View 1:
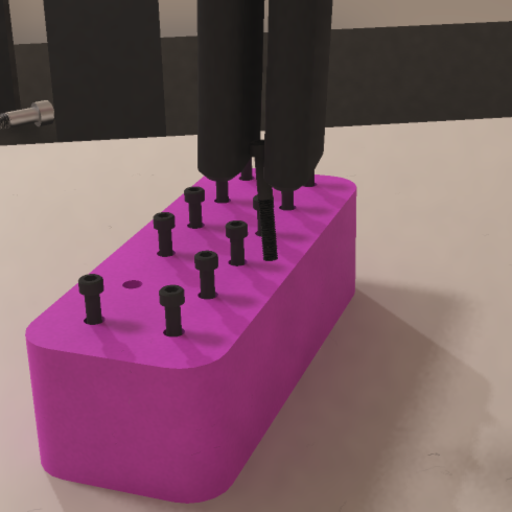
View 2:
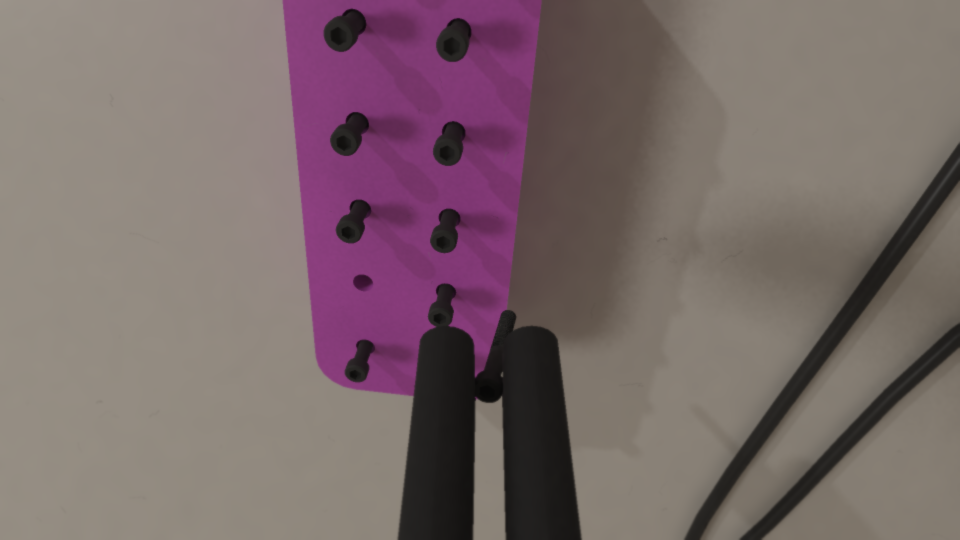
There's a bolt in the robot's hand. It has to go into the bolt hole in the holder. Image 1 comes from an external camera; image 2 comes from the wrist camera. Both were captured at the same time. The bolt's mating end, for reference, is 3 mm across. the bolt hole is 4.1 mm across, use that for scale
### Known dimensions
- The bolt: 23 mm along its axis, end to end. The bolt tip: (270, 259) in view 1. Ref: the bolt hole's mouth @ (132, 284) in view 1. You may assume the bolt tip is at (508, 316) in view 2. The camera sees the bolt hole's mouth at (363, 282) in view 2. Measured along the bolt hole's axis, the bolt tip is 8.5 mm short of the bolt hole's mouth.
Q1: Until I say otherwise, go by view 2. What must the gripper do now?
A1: Tilt the bolt's rear end 6.9 degrees right and 5.2 degrees farther from the camera, pivoting on its tip. Shift the bolt 28 mm left and 7 mm farther from the camera. Then guide it straight in.
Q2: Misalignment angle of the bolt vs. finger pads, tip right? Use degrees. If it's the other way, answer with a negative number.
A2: 9.9
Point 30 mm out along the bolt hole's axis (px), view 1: (121, 143)
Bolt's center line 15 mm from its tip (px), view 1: (264, 183)
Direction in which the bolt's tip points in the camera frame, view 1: [0.08, 0.96, 0.28]
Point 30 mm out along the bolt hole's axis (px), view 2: (318, 388)
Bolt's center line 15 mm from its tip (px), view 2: (495, 362)
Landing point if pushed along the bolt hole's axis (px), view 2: (510, 290)
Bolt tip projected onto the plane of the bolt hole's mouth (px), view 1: (271, 298)
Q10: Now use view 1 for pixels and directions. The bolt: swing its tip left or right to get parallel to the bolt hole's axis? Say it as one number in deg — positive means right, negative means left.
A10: -2.9
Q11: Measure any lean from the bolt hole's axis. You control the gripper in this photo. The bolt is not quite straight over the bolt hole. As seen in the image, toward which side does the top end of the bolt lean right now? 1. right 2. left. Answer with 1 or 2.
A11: 2
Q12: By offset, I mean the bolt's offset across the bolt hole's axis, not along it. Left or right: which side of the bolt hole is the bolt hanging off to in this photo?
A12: right
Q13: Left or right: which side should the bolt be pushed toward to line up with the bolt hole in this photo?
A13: left
